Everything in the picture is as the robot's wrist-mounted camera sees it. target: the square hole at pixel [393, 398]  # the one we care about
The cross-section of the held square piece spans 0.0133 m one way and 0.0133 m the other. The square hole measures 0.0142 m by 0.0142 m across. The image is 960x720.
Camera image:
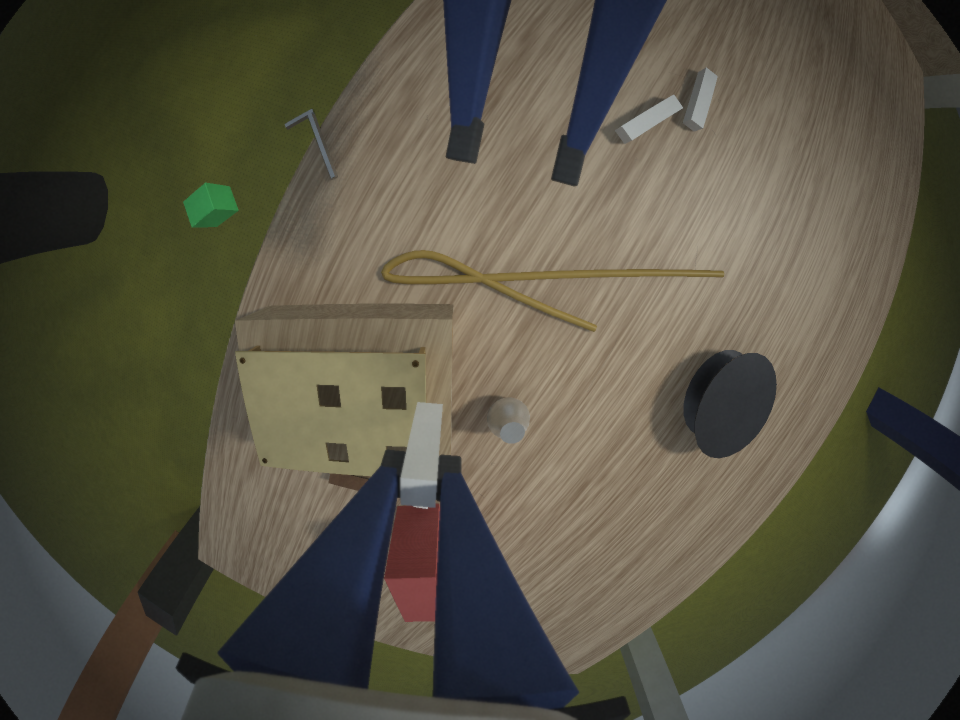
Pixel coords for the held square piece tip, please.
[429, 414]

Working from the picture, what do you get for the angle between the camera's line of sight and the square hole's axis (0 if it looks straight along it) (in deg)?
27

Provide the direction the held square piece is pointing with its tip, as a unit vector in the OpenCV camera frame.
[-0.04, -0.33, 0.94]

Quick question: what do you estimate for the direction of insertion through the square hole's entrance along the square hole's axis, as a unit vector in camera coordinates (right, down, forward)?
[-0.04, -0.33, 0.94]

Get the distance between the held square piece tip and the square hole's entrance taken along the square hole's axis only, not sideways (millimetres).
17.0

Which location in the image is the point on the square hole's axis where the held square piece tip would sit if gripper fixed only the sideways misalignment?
[388, 411]

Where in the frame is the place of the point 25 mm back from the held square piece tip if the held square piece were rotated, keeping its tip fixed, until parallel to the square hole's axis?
[425, 439]

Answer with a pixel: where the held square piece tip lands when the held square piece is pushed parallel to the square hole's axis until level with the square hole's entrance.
[431, 400]

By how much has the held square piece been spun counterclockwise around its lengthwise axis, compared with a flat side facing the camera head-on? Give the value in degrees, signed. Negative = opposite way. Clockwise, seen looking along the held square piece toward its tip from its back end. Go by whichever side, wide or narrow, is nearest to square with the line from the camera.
4

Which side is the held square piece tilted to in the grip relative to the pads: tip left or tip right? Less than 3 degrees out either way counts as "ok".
ok

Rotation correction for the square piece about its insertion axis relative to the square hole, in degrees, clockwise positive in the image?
-4

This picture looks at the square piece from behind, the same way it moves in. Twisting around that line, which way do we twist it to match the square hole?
Counterclockwise.

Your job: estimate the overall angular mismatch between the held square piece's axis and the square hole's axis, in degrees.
0
